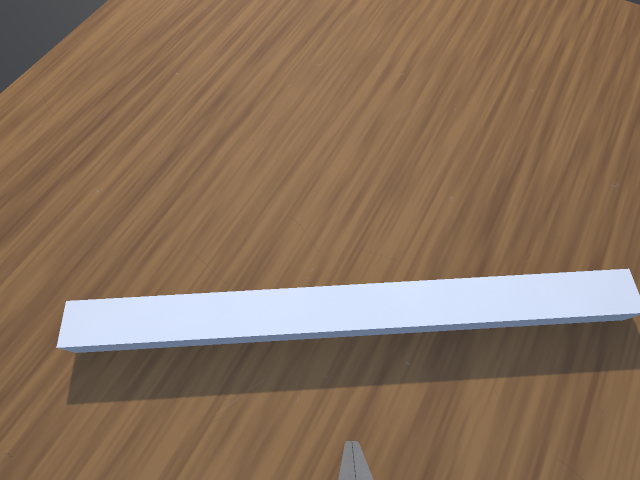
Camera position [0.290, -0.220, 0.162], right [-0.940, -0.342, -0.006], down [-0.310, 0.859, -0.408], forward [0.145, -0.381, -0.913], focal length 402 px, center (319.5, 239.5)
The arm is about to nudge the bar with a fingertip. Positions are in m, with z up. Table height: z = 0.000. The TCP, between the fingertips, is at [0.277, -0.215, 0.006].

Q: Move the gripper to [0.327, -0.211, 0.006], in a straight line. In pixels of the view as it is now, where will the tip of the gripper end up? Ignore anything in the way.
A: [217, 405]

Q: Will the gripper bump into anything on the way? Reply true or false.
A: false
